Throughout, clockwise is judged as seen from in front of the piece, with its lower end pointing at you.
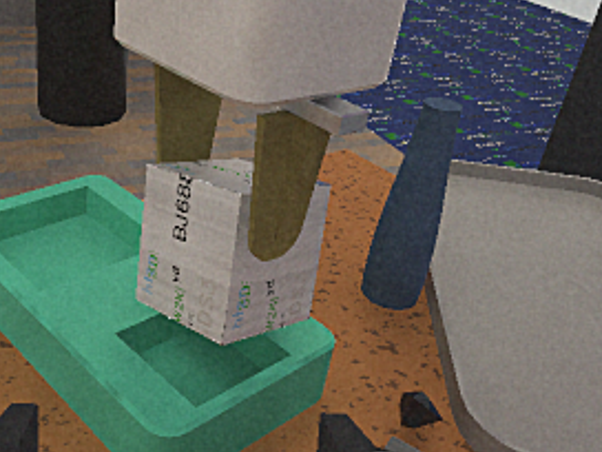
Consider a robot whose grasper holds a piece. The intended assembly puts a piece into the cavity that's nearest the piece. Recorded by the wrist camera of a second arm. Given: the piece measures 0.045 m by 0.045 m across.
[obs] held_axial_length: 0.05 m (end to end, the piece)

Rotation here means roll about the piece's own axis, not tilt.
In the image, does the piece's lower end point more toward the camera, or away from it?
Away
